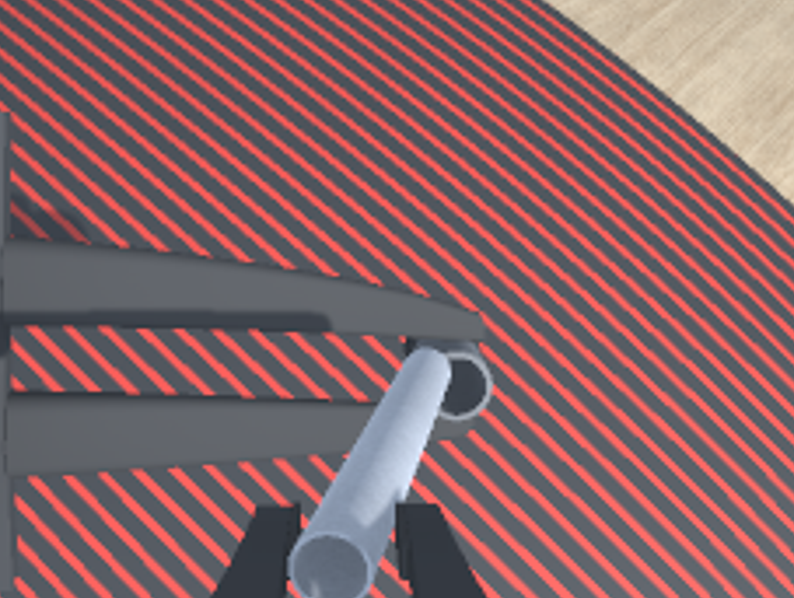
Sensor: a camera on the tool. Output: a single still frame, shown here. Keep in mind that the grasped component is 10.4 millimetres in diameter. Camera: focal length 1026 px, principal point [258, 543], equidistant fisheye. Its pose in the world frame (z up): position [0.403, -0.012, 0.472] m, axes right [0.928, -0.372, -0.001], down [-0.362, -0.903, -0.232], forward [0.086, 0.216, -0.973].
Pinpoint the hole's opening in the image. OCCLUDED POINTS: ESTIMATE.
[457, 386]

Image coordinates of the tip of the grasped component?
[426, 371]

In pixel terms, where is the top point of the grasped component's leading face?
[427, 348]

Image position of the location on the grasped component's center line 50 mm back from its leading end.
[394, 439]

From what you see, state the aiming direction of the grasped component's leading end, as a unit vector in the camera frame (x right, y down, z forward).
[0.26, -0.38, 0.89]

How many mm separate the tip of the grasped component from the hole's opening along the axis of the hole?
Can't tell exactly at this size: probably 9 to 35 mm. A closer look would help.

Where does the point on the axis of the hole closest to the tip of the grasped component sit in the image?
[470, 418]

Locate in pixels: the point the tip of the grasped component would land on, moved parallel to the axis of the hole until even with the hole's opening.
[417, 345]

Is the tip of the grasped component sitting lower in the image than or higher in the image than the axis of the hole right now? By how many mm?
higher, 9.9 mm

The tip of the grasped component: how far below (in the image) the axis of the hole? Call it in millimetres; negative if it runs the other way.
-9.9

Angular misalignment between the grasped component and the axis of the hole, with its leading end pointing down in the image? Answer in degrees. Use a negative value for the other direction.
0

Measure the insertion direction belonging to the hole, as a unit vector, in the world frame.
[0.29, 0.52, -0.80]

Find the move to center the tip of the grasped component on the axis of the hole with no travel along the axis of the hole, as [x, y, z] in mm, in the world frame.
[6.2, -11.5, -5.3]

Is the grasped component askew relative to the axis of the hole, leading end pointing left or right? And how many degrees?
right, 11°

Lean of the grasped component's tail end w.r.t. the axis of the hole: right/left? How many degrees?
left, 11°

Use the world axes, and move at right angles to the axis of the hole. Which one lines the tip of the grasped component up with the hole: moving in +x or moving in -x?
+x
